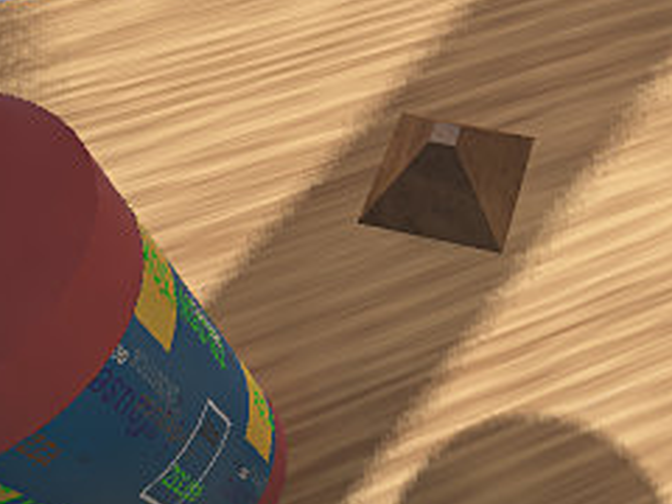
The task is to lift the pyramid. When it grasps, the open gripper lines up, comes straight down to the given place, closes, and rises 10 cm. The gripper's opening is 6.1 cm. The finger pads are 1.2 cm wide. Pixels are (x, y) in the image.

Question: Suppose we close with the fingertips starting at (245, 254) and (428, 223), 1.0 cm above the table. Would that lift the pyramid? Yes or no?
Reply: No
